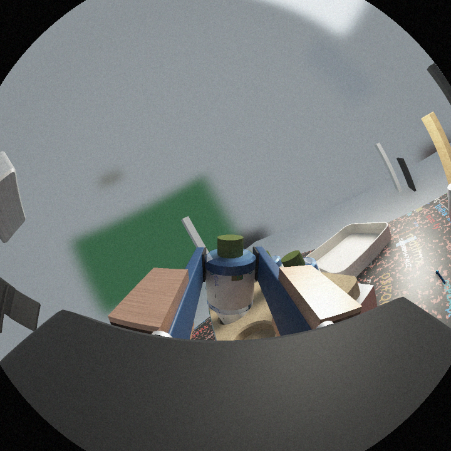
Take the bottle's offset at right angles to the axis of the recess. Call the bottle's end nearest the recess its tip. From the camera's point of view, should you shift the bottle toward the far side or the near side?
The near side
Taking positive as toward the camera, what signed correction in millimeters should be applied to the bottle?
+4.7 mm
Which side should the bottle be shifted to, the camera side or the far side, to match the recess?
The camera side, 4.7 mm.
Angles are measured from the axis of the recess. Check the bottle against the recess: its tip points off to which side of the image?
Left
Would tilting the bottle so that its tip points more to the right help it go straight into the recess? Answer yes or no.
yes
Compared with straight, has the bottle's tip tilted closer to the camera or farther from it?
Farther from the camera.
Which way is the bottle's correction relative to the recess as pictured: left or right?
Left
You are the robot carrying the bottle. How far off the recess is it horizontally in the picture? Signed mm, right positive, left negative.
+2.5 mm
